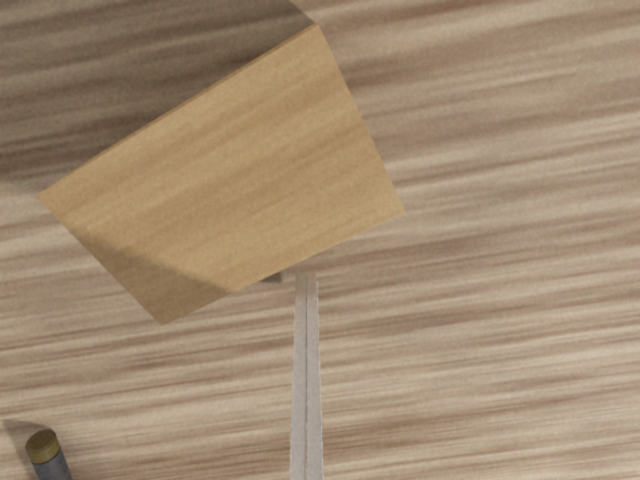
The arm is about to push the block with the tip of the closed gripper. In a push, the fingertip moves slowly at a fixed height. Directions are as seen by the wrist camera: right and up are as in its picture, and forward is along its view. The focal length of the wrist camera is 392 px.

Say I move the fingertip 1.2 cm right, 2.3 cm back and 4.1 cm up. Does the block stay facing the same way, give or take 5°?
No.

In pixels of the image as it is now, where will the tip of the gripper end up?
(345, 154)

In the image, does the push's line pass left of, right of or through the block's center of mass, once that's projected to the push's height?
Right of it
